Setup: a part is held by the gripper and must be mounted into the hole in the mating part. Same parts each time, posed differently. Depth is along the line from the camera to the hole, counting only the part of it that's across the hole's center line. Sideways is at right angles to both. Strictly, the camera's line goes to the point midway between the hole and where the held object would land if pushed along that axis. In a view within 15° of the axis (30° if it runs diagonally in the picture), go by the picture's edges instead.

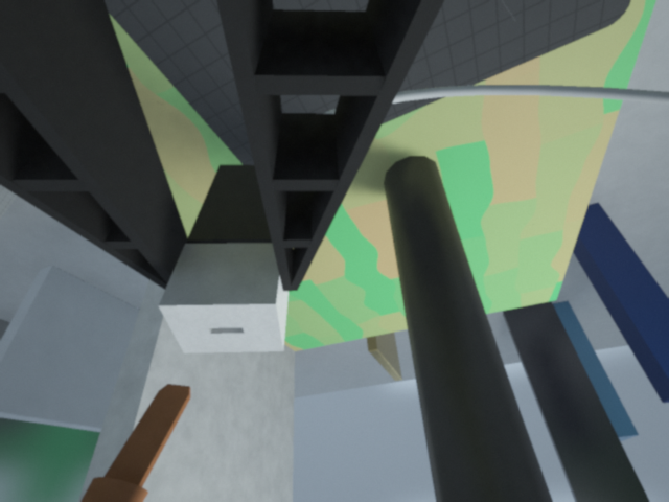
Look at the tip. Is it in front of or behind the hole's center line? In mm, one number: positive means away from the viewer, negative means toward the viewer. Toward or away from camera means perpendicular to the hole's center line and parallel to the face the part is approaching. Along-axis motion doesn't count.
3
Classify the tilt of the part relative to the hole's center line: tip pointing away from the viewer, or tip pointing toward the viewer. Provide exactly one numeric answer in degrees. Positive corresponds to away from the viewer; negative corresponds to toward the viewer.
3.3
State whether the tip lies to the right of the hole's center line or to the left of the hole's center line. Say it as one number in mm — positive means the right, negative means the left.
-5
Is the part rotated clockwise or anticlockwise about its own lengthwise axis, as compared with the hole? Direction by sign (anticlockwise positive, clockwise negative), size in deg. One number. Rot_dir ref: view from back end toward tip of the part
5.1

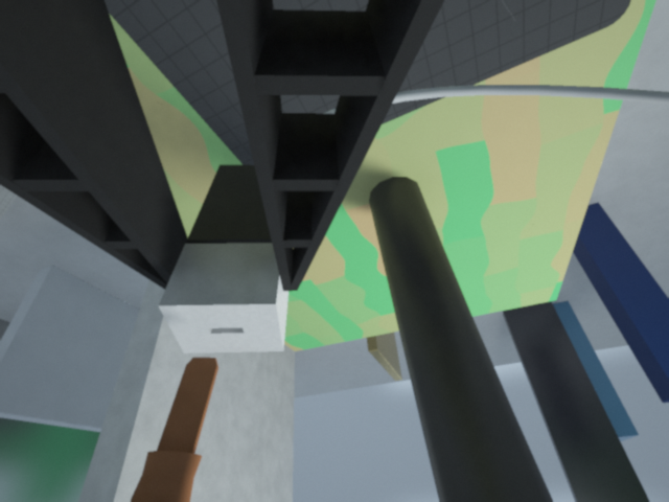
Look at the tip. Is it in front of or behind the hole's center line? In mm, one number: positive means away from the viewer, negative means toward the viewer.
1
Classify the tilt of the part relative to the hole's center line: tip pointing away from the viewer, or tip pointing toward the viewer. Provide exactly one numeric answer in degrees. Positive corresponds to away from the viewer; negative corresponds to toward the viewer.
-6.2
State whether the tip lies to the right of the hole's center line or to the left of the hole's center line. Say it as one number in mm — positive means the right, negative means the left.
-2
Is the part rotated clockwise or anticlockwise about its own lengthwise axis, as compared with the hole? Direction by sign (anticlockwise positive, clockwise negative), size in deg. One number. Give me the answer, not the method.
3.7

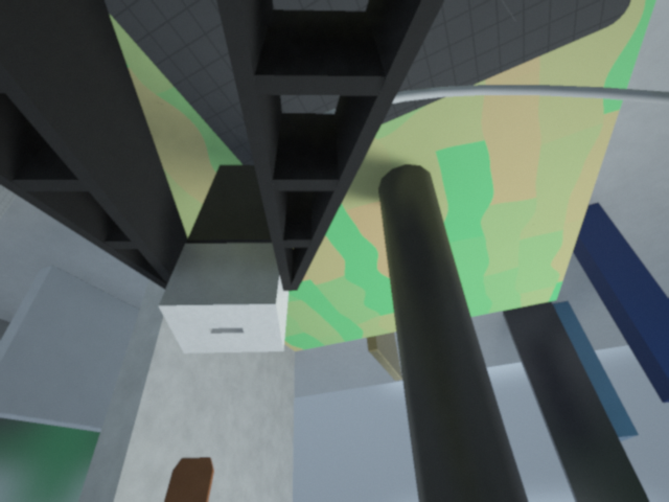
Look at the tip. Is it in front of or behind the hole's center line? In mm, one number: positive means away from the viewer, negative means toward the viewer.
0
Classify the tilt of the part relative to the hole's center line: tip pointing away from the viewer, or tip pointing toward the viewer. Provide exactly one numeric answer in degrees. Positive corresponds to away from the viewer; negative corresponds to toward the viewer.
0.0
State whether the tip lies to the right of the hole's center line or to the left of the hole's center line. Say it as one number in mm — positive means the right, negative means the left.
0
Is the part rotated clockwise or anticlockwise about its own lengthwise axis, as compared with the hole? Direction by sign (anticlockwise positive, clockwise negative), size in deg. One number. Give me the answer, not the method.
0.0

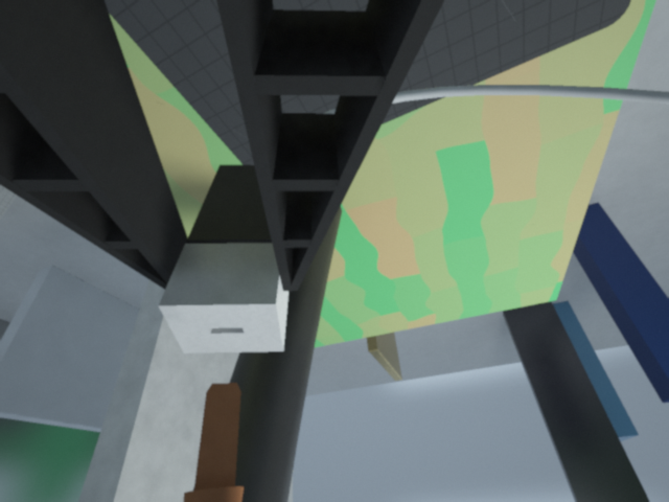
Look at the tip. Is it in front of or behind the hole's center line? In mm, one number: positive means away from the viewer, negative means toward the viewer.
1
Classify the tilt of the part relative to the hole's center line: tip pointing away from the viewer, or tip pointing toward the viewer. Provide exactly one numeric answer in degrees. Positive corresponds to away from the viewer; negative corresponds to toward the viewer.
-5.7
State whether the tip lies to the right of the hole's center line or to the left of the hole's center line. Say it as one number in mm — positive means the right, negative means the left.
1
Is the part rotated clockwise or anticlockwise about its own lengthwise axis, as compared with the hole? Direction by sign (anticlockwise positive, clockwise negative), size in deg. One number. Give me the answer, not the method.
-14.9

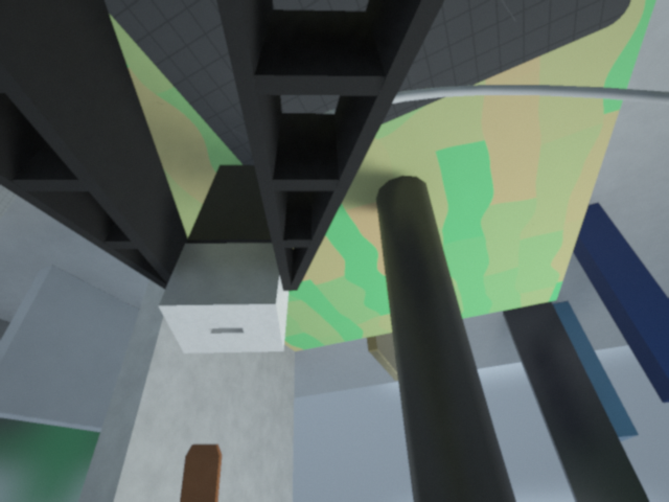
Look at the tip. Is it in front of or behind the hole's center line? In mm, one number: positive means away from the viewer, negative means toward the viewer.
3
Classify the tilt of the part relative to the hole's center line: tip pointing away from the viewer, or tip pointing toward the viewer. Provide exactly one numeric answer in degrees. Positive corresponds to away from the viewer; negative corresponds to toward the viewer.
-23.0
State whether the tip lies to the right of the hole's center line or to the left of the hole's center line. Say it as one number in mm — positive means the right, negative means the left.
1
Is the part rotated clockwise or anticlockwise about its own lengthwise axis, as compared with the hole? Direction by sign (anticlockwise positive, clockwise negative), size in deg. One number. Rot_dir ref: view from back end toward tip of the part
10.4

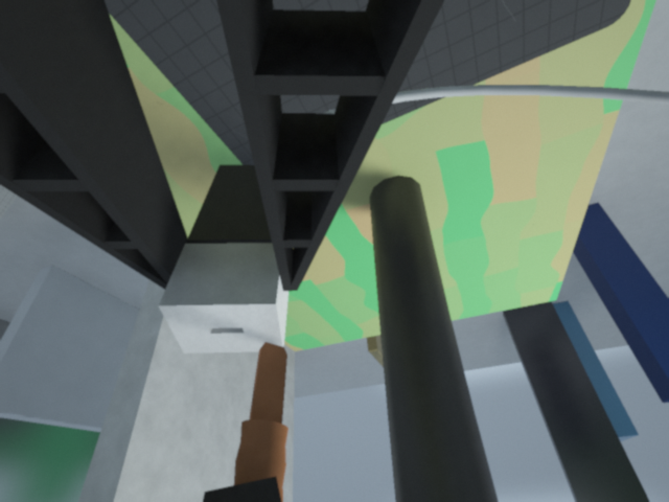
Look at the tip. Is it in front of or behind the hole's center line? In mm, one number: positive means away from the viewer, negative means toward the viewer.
2
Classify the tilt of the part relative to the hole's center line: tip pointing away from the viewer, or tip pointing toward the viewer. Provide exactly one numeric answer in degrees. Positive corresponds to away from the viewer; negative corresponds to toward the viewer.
0.0
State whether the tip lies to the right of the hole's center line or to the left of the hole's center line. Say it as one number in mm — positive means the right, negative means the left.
8
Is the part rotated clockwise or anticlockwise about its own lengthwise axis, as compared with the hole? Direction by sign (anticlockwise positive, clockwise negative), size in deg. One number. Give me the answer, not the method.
-31.2

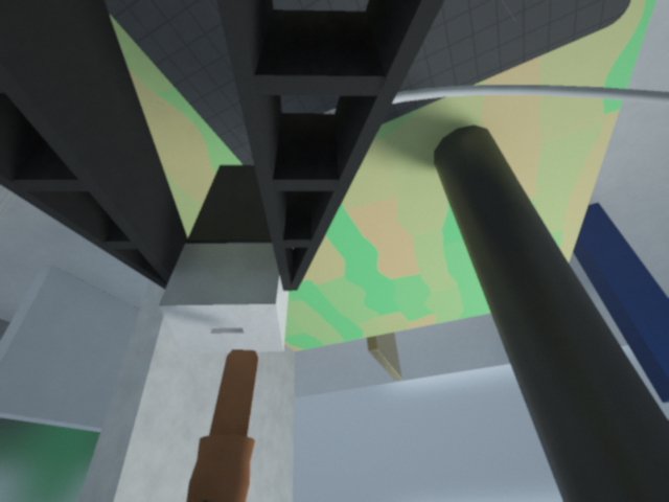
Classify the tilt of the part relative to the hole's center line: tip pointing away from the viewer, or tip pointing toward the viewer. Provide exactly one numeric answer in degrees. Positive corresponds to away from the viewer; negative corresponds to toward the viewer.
0.8
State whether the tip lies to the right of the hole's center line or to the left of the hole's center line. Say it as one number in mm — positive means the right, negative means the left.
3
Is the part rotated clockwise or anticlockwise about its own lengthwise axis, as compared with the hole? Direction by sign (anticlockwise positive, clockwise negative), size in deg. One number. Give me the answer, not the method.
-7.8

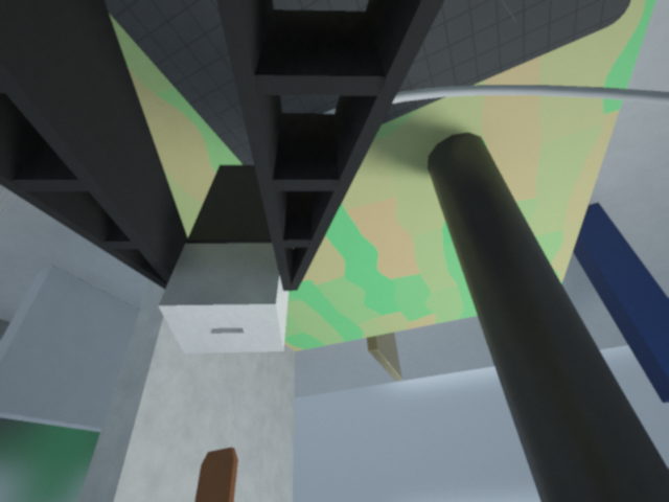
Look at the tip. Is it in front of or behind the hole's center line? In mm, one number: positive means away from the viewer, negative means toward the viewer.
-3
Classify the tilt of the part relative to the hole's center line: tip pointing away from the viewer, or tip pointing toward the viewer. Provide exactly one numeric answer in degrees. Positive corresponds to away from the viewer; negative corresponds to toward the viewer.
-4.6
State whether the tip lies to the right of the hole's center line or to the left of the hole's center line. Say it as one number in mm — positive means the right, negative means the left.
3
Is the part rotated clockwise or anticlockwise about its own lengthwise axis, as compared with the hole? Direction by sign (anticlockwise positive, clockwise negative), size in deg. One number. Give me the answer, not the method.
26.3
